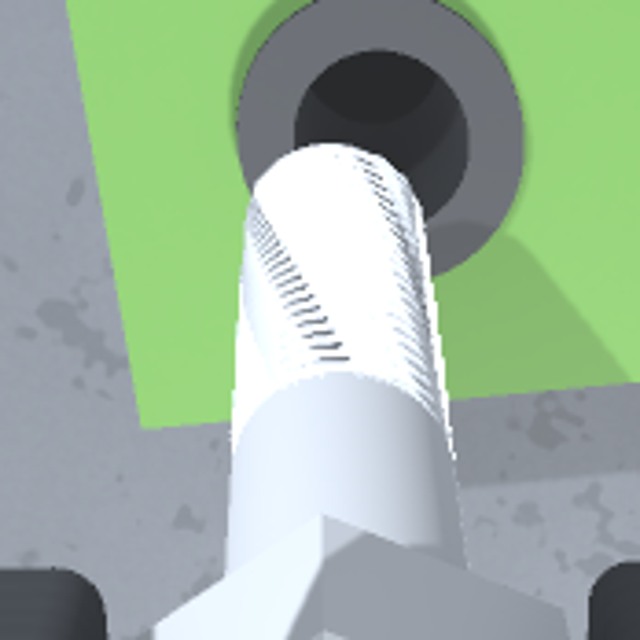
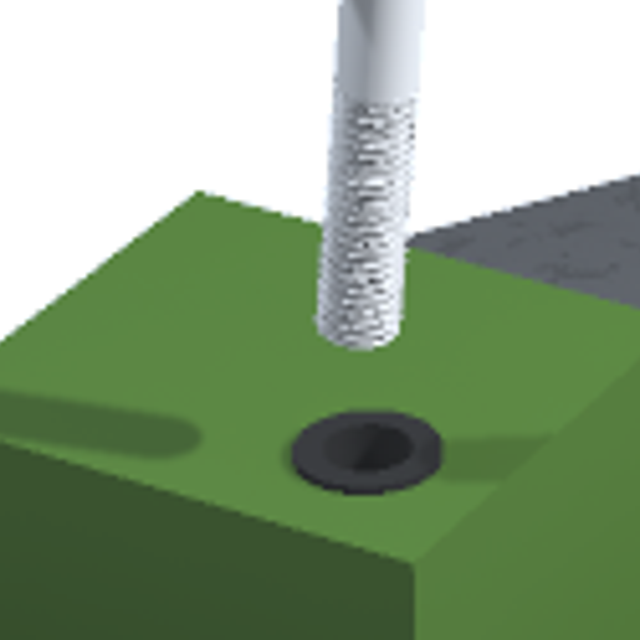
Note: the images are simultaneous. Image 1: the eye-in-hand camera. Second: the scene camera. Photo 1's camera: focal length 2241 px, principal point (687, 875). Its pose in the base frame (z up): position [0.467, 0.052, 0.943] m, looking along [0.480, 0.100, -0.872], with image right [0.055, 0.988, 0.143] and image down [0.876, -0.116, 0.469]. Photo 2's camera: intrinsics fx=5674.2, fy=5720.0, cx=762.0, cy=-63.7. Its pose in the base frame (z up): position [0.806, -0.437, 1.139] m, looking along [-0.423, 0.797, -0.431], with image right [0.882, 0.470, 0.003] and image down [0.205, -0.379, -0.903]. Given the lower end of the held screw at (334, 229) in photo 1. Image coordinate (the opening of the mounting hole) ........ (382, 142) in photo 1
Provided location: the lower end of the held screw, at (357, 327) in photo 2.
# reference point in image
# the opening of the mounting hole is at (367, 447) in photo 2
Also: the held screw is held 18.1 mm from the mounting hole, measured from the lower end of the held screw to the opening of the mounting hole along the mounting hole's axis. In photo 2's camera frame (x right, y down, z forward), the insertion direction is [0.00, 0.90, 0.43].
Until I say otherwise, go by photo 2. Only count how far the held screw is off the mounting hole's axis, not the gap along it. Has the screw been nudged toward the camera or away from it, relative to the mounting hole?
Toward it
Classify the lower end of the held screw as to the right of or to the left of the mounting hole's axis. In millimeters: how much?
Left, 0.7 mm
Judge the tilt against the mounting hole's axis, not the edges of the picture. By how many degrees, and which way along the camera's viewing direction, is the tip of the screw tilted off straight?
3.9° away from the camera
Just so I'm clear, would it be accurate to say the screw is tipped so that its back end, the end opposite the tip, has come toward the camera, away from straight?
Yes
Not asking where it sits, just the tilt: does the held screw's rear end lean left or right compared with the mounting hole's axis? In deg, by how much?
Right, 5.3°
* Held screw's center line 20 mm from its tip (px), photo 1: (339, 366)
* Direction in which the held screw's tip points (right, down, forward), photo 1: [-0.14, -0.57, 0.81]
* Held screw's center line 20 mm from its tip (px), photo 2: (368, 179)
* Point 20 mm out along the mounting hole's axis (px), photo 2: (363, 298)
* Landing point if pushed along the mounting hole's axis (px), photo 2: (361, 462)
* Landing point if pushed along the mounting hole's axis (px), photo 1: (332, 166)
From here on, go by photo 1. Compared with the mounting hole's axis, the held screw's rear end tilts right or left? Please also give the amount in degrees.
0.0°
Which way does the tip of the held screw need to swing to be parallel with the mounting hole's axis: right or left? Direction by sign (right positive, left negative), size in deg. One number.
0.0
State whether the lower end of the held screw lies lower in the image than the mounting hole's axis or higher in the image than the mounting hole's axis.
Lower
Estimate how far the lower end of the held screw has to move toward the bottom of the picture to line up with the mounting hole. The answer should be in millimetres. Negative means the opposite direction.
-1.4
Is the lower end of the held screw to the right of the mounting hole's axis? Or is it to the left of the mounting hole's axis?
Left
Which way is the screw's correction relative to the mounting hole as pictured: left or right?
Right
